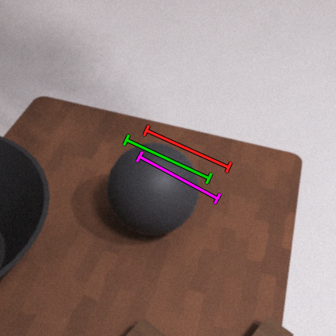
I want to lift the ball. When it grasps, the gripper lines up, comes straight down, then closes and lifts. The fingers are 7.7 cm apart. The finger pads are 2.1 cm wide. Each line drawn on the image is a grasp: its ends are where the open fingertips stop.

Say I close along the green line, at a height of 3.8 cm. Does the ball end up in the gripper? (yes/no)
no
